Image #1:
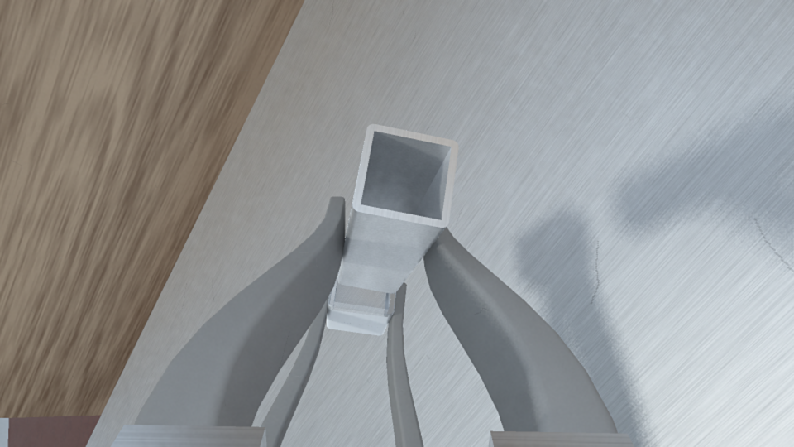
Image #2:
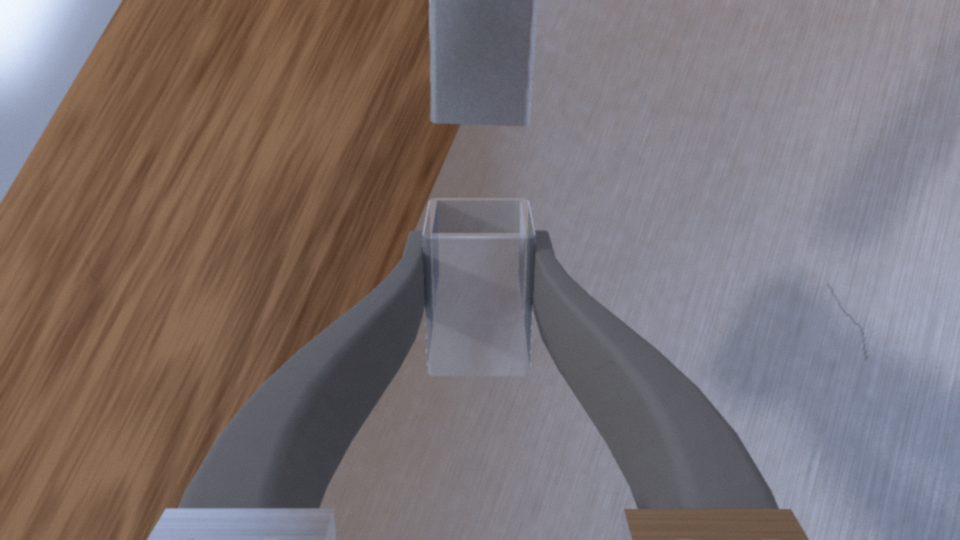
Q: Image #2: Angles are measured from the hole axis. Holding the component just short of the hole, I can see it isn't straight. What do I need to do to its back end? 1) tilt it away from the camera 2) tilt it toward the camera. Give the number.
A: 1
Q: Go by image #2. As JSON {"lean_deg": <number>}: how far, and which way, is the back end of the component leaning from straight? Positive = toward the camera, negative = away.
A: {"lean_deg": 6}
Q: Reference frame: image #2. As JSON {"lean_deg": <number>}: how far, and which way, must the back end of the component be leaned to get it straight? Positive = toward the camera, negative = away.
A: {"lean_deg": -6}
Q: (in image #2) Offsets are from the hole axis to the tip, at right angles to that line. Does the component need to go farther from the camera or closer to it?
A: Farther from the camera, by 1.0 mm.
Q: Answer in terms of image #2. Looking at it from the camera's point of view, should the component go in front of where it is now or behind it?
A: behind
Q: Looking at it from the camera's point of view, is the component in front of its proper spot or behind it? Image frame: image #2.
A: front
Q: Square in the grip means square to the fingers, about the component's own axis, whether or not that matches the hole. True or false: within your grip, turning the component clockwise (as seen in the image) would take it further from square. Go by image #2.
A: True
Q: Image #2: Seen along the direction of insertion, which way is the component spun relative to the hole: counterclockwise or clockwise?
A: It's spun clockwise.
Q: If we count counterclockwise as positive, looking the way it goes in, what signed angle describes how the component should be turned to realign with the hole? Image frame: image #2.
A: 2°
